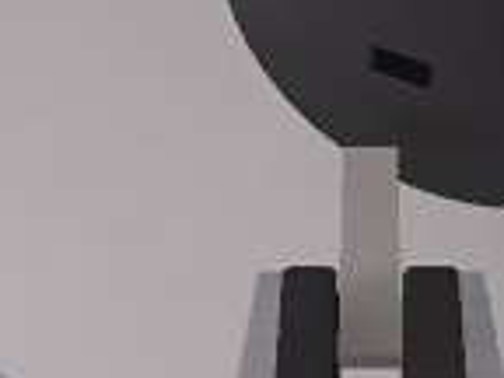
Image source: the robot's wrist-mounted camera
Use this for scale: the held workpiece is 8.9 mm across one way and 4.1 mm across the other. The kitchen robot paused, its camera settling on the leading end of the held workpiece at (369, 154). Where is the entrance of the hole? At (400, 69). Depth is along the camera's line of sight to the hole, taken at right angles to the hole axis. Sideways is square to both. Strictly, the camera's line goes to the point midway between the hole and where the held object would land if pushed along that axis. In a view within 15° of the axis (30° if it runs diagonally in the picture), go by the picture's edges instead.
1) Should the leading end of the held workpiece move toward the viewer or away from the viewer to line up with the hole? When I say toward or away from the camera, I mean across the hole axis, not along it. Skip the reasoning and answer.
toward
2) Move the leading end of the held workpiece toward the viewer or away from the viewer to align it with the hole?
toward
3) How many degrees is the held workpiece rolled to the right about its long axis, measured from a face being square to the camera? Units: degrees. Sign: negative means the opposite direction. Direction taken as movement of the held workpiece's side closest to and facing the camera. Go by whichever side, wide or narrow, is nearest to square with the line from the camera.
0.0
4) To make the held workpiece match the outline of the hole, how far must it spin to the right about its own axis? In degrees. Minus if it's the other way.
4.7
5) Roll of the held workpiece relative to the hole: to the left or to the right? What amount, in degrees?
left, 4.7°
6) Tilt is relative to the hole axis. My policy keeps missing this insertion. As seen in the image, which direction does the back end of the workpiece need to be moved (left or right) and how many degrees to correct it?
Left, 23.3 degrees
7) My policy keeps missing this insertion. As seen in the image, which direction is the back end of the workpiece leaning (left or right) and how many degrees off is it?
Right, 23.3 degrees
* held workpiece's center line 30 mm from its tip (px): (370, 305)
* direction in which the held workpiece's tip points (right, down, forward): [0.00, -0.82, 0.57]
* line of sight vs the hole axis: 42.9°
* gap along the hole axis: 5.3 mm
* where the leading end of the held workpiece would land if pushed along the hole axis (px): (382, 135)
